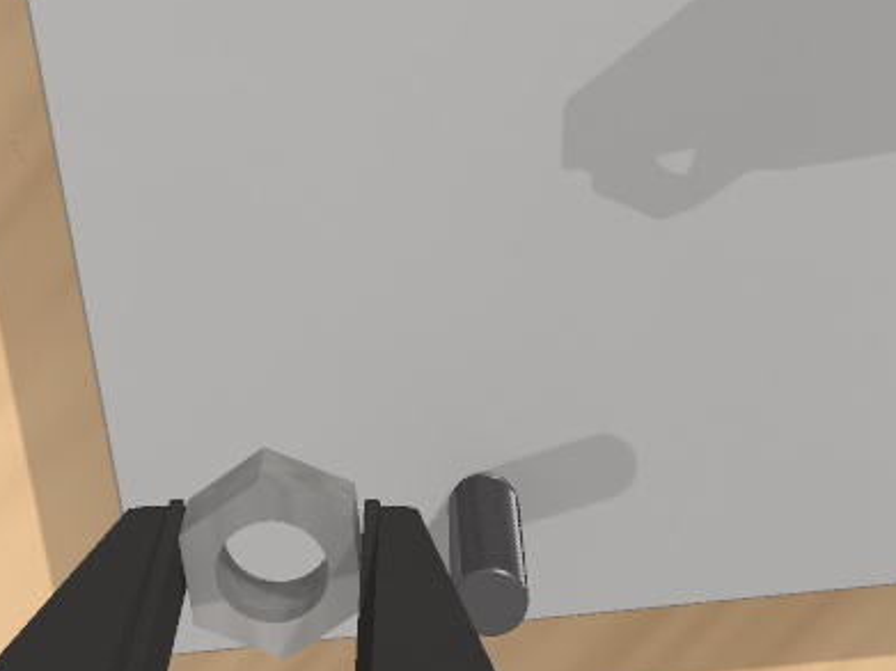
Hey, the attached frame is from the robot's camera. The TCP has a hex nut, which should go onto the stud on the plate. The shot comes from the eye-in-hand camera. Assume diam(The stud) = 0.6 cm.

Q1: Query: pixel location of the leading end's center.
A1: (277, 532)
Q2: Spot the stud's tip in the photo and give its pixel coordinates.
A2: (490, 604)
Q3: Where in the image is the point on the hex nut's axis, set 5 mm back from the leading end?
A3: (272, 571)
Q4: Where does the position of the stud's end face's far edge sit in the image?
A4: (488, 638)
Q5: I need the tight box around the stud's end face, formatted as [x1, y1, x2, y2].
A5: [451, 569, 528, 637]
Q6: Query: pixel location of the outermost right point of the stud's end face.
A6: (528, 605)
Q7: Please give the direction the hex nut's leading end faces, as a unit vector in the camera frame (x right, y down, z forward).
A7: [0.00, -0.37, 0.93]
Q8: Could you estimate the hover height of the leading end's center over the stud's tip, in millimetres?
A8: 29.4 mm
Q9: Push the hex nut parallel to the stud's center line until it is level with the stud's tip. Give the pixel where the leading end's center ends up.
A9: (306, 355)
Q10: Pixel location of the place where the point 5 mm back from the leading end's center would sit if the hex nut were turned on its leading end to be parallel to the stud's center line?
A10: (271, 571)
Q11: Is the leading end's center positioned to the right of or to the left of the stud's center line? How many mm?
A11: Left, 14.0 mm
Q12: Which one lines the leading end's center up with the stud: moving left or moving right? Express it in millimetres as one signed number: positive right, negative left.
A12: 14.0
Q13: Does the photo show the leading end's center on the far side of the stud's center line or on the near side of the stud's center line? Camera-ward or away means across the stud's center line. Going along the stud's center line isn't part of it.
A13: Near side
